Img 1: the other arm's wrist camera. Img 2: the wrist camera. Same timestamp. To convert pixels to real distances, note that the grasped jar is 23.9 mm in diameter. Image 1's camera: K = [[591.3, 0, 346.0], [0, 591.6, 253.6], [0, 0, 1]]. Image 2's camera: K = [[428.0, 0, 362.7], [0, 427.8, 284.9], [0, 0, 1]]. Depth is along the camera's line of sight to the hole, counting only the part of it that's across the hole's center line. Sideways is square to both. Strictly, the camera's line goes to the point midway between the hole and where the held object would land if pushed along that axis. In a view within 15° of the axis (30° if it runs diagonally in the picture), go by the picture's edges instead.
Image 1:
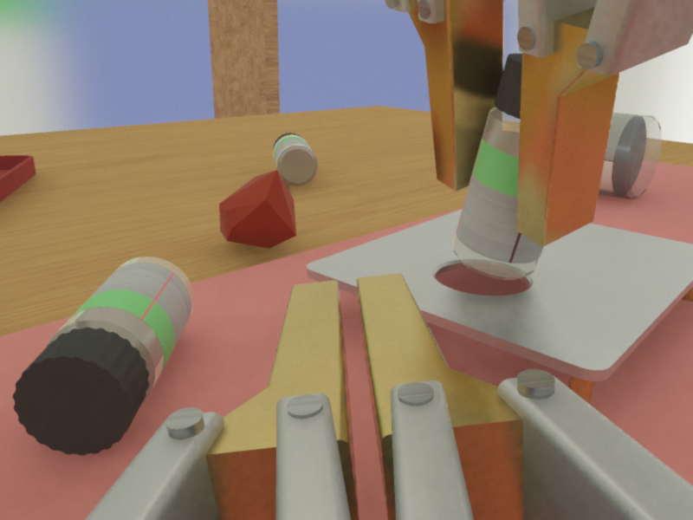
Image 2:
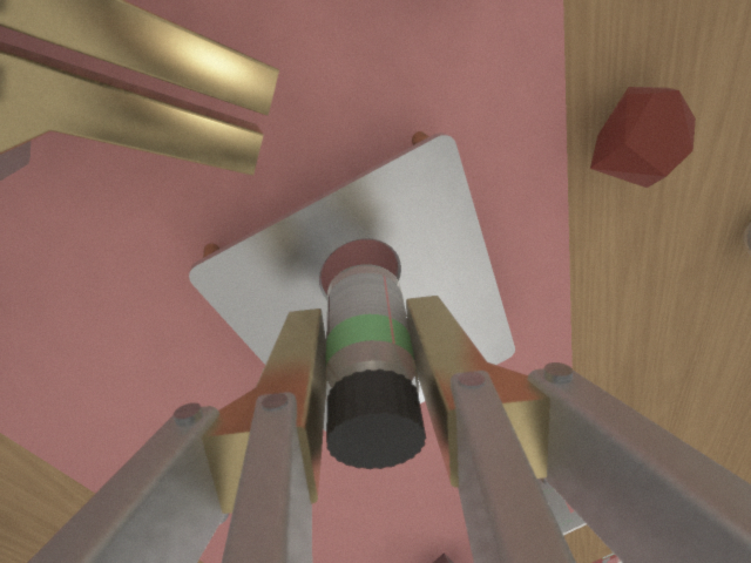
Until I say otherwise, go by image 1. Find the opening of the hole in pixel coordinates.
(482, 276)

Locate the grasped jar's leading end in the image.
(491, 261)

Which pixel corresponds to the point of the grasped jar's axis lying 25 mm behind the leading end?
(517, 180)

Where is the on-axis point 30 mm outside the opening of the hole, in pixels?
(492, 172)

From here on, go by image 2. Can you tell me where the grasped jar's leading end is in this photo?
(364, 290)

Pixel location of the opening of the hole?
(361, 276)

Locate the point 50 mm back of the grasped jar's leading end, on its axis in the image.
(374, 423)

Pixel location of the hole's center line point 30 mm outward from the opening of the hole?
(388, 334)

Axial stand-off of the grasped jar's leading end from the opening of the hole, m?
0.0041 m

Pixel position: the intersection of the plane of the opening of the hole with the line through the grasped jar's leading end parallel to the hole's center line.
(361, 283)

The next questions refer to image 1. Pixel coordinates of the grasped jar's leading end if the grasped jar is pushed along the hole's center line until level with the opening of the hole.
(490, 274)

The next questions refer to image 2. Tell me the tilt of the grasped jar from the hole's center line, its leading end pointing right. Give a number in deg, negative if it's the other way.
12

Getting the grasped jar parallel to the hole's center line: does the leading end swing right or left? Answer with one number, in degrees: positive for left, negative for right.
12

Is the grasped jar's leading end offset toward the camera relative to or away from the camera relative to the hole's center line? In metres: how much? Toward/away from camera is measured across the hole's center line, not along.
away, 0.0028 m
